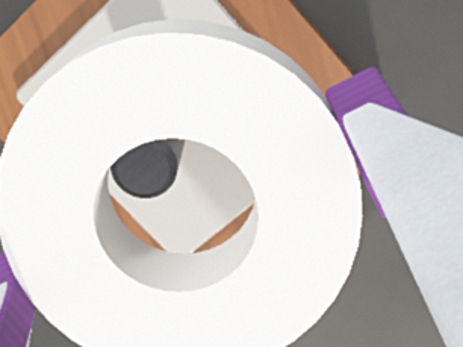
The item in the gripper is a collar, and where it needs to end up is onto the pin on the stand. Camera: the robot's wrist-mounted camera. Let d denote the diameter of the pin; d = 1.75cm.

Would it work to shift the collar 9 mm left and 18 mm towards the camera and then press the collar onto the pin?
Not yet. That move goes the wrong way. Move the collar 9 mm left and 18 mm away from the camera. Then slide it straight on.

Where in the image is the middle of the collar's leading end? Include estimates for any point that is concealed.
[182, 185]

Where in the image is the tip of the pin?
[142, 169]

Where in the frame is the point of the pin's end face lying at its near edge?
[150, 144]

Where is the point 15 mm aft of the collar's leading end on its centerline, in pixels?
[175, 217]

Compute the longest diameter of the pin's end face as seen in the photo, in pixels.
53 px

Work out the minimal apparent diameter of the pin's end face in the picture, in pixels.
50 px

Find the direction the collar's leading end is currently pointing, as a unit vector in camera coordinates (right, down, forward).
[0.09, -0.34, 0.94]

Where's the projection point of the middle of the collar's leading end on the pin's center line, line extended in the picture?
[109, 256]

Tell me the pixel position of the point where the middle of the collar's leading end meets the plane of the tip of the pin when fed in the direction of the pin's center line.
[197, 113]
